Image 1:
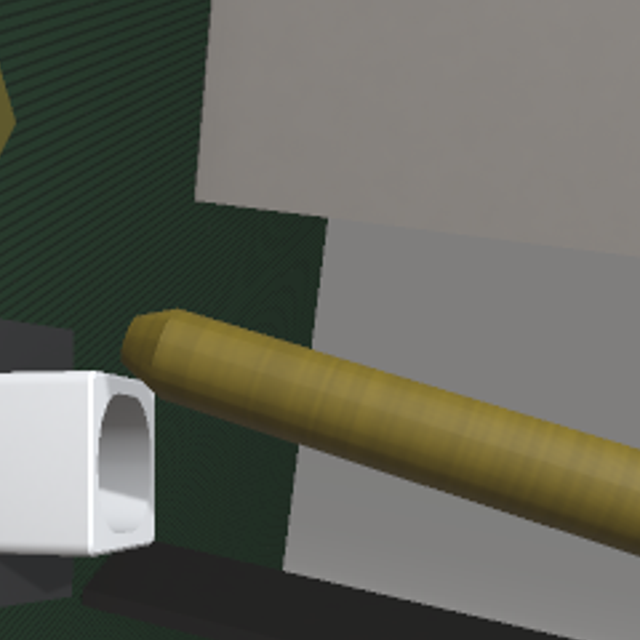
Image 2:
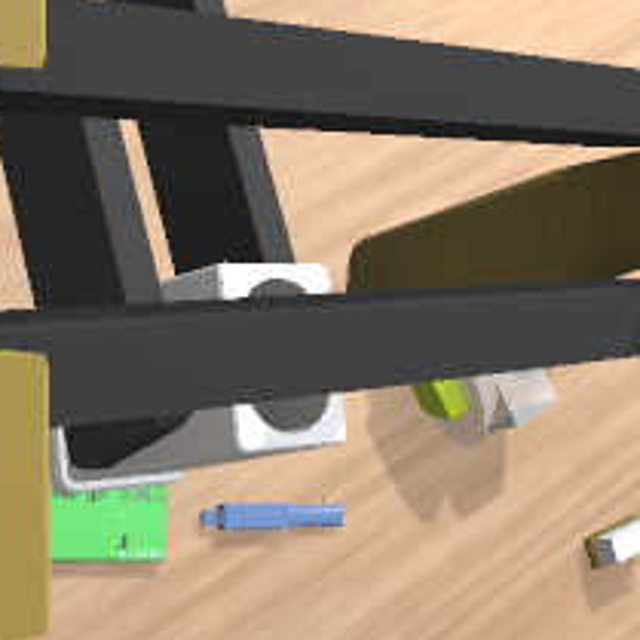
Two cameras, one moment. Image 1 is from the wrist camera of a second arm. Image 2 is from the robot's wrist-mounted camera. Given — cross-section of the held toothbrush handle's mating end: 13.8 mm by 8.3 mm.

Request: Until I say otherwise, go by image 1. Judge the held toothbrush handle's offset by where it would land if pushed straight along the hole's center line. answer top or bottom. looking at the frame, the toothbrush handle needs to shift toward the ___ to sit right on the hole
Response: bottom
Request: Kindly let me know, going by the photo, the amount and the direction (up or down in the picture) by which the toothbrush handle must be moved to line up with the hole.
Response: Down, 13 mm
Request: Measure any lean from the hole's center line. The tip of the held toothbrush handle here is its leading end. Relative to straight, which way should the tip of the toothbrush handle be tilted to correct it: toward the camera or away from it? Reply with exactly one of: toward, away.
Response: away
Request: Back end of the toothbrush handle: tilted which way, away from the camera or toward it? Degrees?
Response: Away from the camera, 2°
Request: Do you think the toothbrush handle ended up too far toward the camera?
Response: Yes
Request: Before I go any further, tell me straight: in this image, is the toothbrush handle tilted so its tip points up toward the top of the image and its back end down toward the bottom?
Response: Yes
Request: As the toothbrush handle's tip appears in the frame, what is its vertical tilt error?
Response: Tip tilted up
